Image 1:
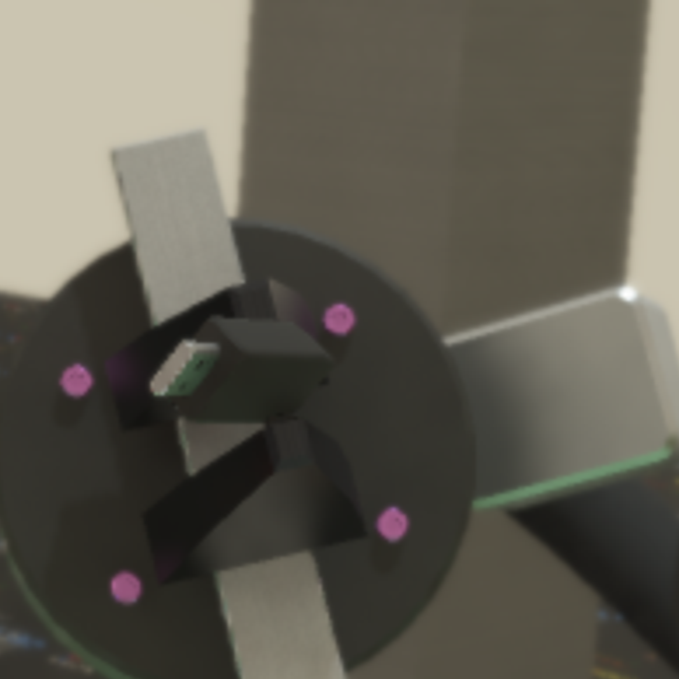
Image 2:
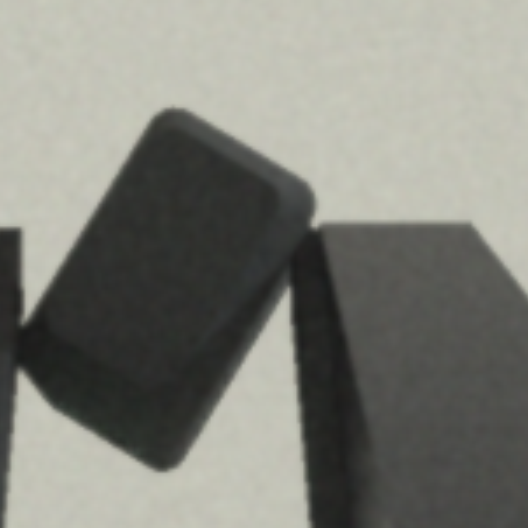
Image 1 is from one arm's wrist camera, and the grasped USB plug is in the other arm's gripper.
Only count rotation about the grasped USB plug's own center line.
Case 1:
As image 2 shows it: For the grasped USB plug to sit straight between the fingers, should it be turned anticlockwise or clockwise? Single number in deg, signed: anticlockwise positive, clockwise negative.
31
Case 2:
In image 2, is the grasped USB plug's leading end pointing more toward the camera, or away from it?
Away
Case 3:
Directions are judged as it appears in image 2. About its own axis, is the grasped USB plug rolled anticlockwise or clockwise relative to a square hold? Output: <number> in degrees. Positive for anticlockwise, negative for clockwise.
-31
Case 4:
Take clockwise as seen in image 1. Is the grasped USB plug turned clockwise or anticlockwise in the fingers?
Anticlockwise
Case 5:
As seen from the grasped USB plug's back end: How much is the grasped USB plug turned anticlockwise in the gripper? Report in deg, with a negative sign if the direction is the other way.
-31
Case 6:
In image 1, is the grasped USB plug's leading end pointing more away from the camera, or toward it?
Toward
